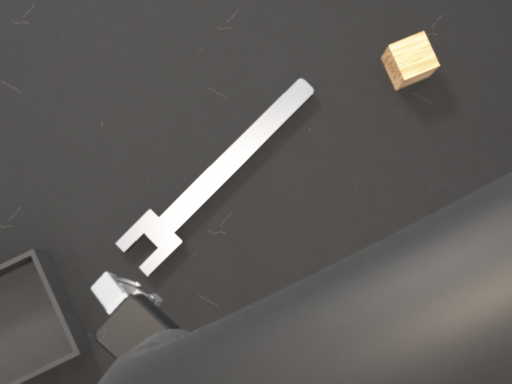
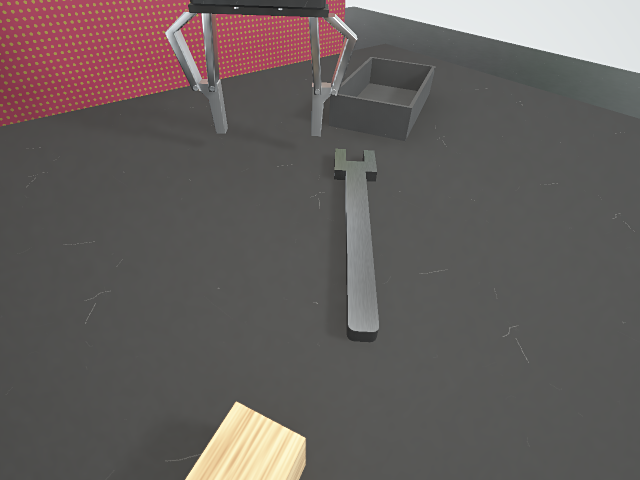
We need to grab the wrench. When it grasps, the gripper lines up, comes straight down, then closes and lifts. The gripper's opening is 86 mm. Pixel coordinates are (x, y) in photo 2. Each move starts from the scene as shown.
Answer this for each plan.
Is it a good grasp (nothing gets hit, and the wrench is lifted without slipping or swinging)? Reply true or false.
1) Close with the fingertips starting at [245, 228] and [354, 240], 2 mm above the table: false
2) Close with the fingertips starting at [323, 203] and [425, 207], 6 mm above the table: true
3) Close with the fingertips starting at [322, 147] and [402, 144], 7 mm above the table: false
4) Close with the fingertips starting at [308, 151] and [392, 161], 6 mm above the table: false
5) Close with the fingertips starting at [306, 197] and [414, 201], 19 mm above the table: false
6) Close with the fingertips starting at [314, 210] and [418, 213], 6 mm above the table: true
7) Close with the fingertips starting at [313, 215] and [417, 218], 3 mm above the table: true
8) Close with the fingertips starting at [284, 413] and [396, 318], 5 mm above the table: false
